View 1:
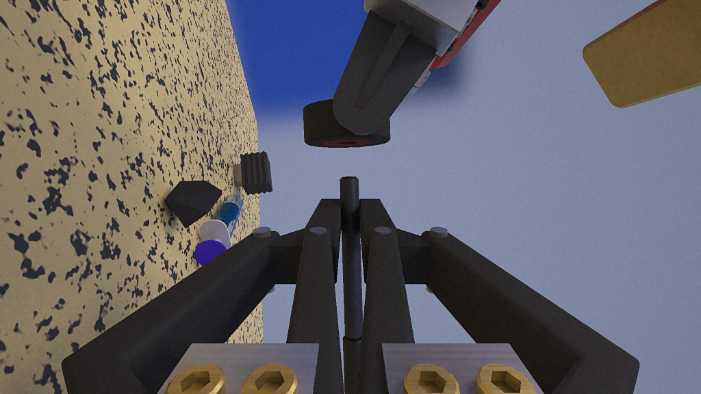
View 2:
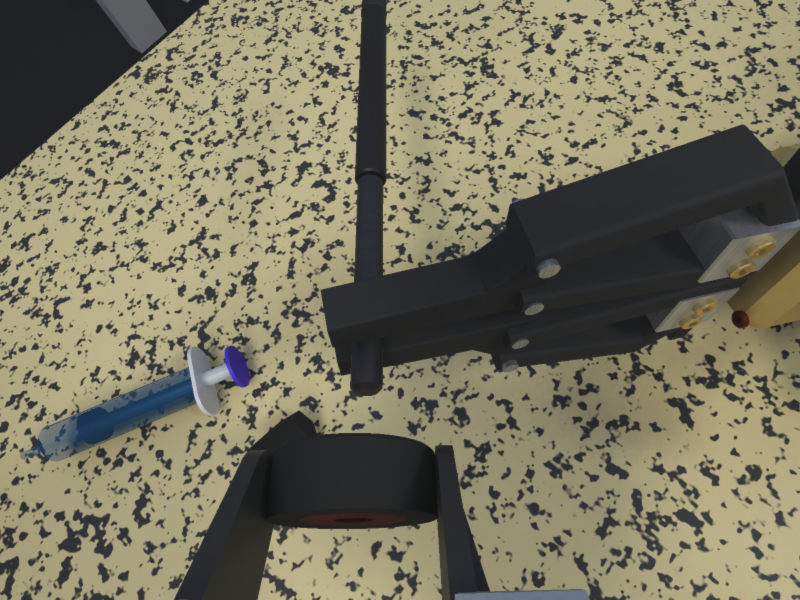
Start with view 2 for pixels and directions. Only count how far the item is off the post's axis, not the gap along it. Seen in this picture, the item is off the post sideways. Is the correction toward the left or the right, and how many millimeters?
Toward the right, 2.1 mm
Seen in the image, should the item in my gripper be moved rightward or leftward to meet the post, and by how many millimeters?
Rightward, 2.1 mm
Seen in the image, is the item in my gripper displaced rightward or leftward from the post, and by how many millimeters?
Leftward, 2.1 mm
